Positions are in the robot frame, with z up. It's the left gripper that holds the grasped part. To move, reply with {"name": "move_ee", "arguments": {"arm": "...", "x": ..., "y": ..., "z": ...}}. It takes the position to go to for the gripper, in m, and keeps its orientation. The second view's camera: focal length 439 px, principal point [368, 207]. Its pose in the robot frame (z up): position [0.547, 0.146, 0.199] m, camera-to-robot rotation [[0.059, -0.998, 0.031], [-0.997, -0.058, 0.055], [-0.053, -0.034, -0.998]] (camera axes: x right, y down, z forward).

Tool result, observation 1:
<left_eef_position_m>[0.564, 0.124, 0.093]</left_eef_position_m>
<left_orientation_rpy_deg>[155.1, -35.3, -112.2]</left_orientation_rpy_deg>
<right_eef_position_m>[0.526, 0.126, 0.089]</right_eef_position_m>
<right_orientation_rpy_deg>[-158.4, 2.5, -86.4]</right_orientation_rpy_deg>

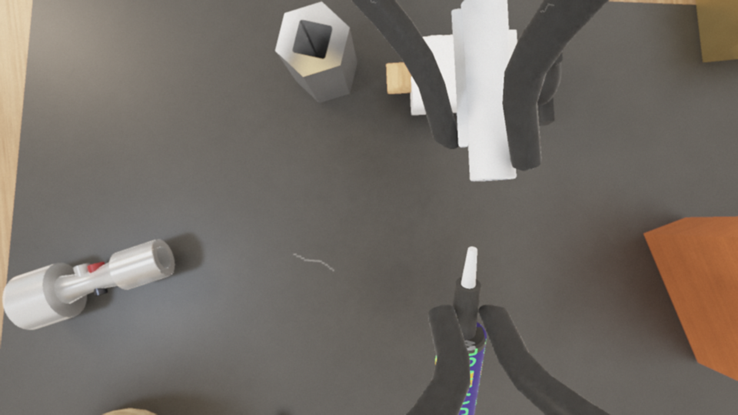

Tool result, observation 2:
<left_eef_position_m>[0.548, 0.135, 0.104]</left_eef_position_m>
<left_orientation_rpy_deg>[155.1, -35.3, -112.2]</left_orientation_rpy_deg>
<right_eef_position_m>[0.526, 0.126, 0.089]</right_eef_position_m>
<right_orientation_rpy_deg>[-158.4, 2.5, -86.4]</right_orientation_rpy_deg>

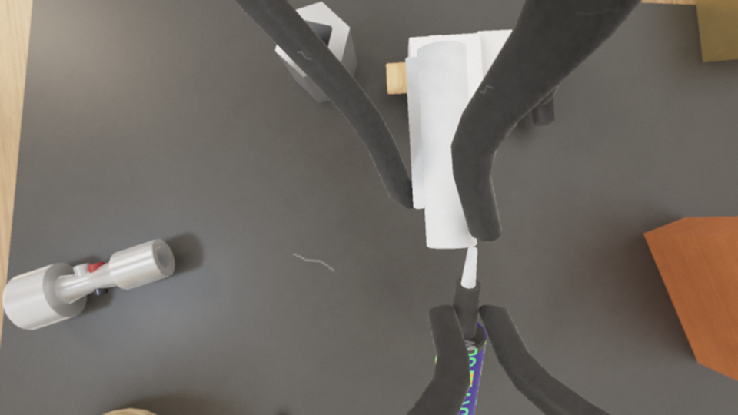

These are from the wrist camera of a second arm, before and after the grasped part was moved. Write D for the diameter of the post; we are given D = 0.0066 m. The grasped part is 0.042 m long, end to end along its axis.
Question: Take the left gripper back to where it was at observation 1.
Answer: {"name": "move_ee", "arguments": {"arm": "left", "x": 0.564, "y": 0.124, "z": 0.093}}

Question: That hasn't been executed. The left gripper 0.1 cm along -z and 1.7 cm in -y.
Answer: {"name": "move_ee", "arguments": {"arm": "left", "x": 0.548, "y": 0.118, "z": 0.103}}

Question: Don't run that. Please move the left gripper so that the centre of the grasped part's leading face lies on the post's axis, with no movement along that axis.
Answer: {"name": "move_ee", "arguments": {"arm": "left", "x": 0.551, "y": 0.129, "z": 0.099}}
